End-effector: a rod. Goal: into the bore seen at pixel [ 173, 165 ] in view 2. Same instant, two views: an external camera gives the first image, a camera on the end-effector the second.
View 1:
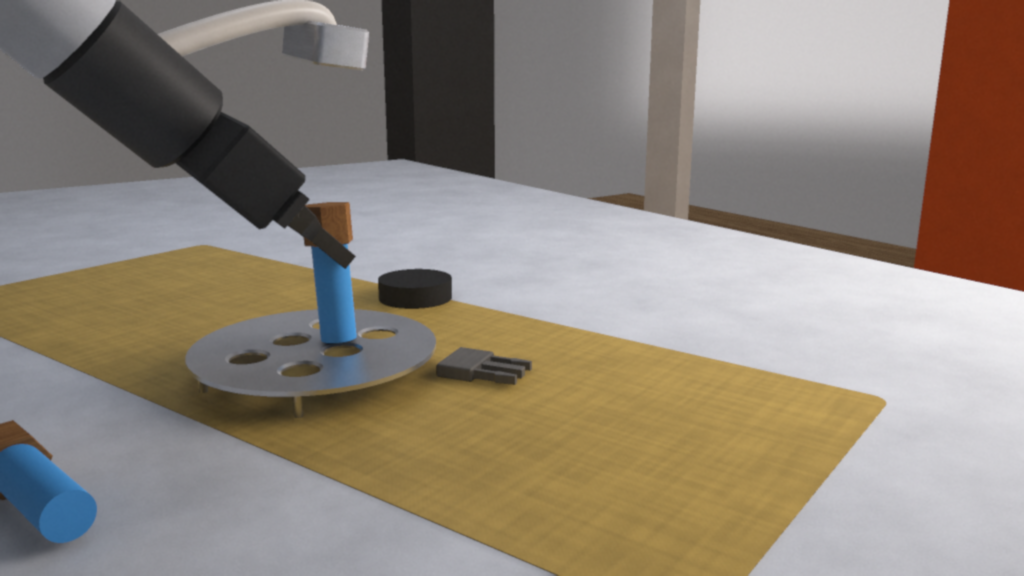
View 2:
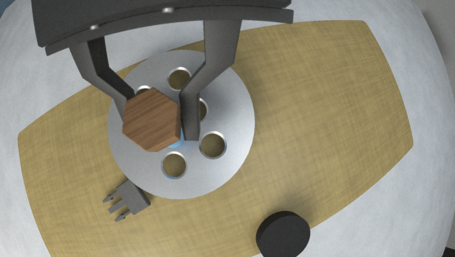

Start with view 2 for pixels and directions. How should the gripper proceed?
Swing the rod's tail end 5.1 degrees left, pivoting on its tip. Shift the rod 1 mm right and 27 mm down in the image. Then slide it straight in.
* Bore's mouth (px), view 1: [378, 332]
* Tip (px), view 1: [338, 338]
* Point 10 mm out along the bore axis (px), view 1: [377, 317]
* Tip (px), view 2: [172, 135]
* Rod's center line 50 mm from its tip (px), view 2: [161, 127]
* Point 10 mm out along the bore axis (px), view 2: [171, 166]
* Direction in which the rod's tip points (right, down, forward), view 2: [-0.17, 0.14, 0.98]
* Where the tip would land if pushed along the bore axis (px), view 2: [172, 135]
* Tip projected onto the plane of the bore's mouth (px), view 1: [338, 340]

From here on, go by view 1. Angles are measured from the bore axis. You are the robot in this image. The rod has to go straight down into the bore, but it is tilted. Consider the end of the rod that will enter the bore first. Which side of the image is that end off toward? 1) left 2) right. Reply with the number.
2
